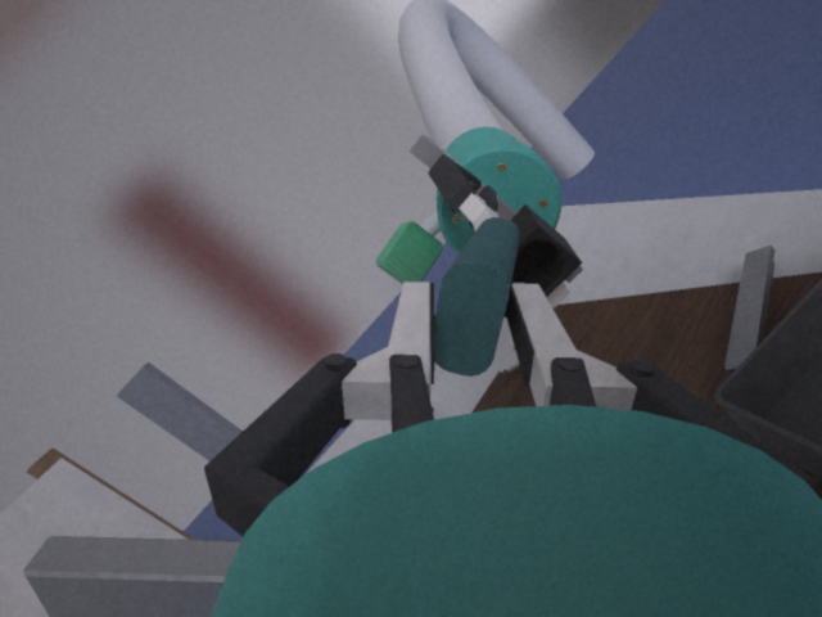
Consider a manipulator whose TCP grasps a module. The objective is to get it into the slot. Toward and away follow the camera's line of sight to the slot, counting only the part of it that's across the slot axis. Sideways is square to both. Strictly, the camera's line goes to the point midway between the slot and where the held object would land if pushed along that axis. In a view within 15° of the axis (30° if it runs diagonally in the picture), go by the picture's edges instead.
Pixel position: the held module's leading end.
(493, 255)
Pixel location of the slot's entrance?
(527, 278)
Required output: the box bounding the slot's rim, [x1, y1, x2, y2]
[490, 241, 565, 312]
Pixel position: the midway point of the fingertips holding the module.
(470, 298)
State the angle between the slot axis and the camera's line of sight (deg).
26.9
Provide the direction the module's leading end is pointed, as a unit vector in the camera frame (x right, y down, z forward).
[0.23, -0.30, 0.92]
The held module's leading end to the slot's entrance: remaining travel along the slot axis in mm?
3.5 mm
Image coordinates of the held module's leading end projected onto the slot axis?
(528, 281)
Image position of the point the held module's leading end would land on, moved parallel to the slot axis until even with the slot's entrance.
(492, 251)
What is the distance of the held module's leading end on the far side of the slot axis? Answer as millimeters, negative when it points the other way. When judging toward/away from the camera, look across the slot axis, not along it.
-17.5
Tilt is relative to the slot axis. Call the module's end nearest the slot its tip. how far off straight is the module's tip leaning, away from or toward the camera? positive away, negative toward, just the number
+13.8°
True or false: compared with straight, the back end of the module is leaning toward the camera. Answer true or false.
true
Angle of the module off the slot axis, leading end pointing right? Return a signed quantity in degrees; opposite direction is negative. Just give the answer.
7.0
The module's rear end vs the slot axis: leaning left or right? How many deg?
7.0° left
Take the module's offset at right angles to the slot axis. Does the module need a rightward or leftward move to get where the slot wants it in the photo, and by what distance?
Rightward, 9.4 mm
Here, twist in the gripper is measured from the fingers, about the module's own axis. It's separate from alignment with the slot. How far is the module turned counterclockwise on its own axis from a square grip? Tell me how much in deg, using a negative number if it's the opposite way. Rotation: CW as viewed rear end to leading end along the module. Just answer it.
-8.8
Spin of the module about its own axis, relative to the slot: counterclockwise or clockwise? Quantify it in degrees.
30.4° counterclockwise
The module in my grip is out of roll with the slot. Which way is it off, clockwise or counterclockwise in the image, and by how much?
Counterclockwise, by 30.4°.
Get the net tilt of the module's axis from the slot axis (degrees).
15.5
